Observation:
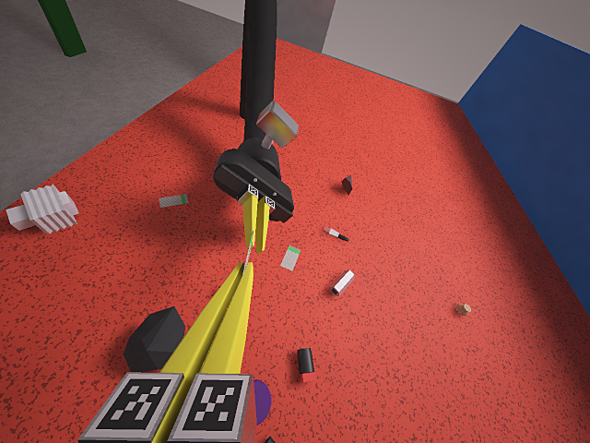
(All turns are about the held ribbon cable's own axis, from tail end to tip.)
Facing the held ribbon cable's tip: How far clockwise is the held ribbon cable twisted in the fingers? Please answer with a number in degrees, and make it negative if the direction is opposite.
-13
